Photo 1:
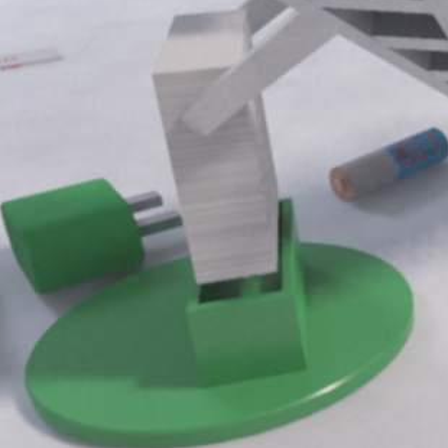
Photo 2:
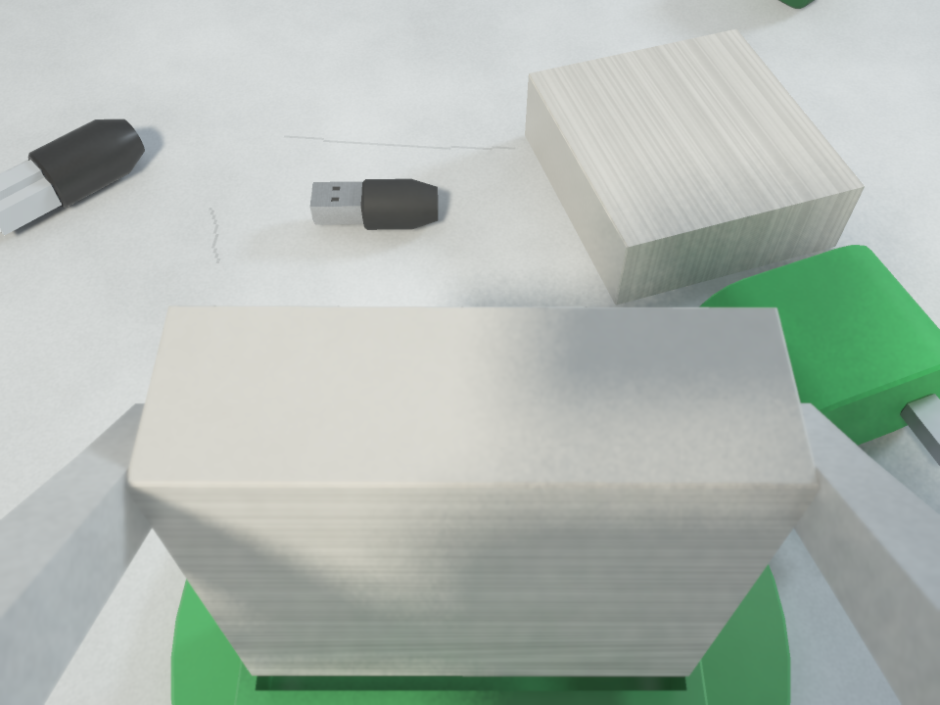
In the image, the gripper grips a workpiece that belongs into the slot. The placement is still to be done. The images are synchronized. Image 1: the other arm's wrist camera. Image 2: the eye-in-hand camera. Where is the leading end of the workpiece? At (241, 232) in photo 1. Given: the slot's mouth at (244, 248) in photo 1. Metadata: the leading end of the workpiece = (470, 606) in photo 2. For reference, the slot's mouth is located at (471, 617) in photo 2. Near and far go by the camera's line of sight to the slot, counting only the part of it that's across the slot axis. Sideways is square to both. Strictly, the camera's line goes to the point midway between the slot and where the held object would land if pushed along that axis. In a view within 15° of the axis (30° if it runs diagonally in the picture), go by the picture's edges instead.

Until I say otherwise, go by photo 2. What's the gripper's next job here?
It's lined up and straight, so push it straight in.

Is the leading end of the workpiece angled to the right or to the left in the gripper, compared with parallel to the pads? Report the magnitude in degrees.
0°
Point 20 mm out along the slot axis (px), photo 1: (231, 184)
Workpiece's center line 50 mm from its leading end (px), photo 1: (208, 63)
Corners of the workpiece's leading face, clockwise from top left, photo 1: (211, 197), (278, 188), (277, 272), (197, 285)
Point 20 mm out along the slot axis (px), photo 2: (470, 565)
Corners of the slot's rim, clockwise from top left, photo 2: (273, 550), (668, 550), (687, 690), (254, 690)
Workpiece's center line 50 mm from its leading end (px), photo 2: (473, 428)
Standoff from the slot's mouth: 5.0 mm
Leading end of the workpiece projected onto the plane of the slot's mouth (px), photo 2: (470, 618)
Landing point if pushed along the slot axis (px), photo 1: (244, 248)
